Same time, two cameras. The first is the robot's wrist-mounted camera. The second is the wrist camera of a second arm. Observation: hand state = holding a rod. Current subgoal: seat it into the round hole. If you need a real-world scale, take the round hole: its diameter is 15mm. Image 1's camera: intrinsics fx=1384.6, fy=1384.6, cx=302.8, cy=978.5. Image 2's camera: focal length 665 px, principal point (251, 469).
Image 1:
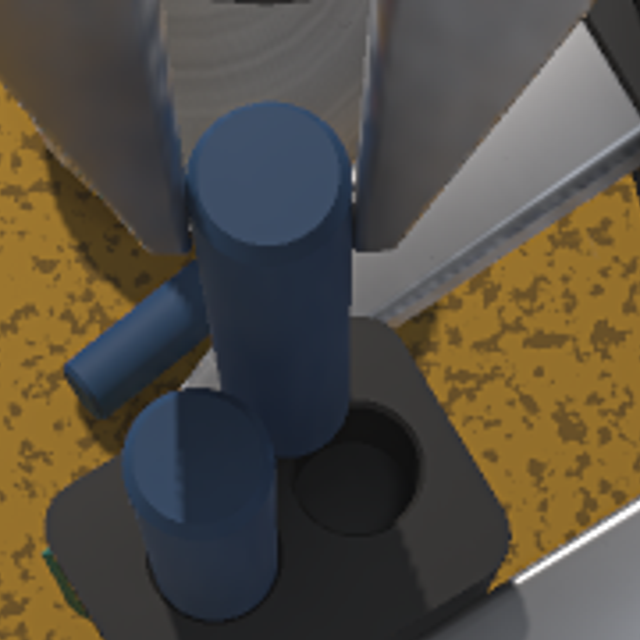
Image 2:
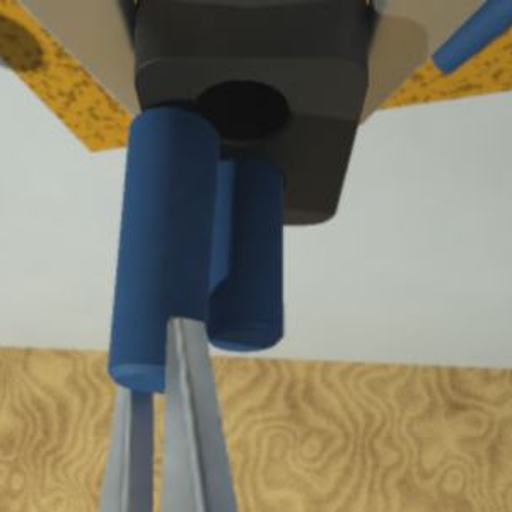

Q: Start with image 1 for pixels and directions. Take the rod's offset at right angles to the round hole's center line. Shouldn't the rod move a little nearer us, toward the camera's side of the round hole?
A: Yes

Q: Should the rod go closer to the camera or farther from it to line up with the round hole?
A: Closer

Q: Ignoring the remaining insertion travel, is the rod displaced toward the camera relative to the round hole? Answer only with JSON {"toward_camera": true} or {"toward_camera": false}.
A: {"toward_camera": false}

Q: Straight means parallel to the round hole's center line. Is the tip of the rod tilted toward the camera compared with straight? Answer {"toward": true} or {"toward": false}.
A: {"toward": true}

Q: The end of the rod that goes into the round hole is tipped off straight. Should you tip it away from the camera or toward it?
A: away

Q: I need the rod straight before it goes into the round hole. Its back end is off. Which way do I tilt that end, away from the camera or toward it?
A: Toward the camera.

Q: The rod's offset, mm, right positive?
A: -8.8 mm

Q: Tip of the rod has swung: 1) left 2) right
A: 2

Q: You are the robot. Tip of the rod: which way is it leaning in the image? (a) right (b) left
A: a
